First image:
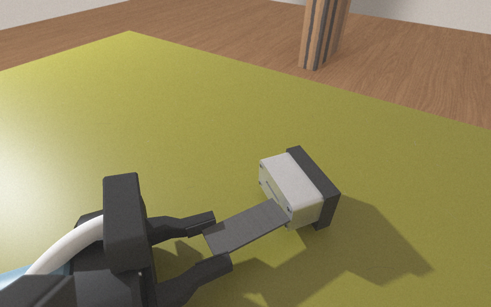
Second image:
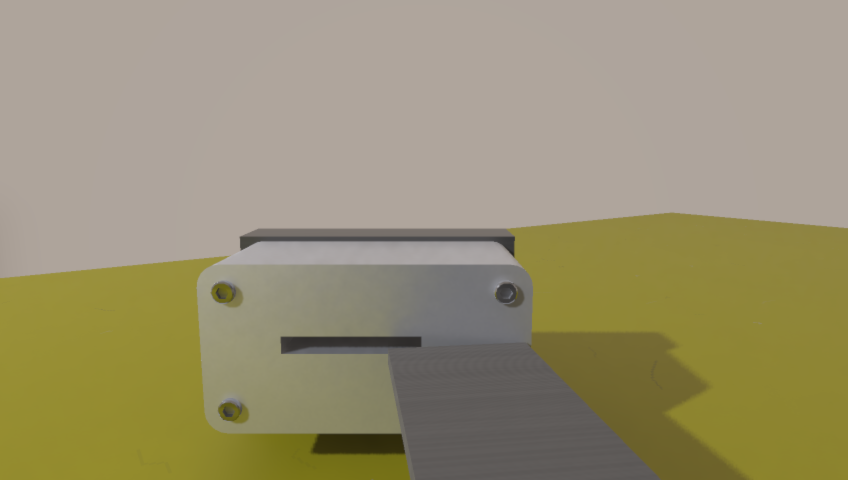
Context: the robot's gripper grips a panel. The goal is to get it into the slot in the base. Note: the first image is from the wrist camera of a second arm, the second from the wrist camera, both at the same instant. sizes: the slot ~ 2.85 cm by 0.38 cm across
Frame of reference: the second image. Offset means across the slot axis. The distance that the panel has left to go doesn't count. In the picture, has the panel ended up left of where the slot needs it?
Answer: No
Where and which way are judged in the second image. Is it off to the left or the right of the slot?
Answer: right
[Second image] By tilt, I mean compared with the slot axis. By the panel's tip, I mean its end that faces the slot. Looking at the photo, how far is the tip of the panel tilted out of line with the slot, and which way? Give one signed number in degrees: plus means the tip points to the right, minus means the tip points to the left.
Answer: -8°
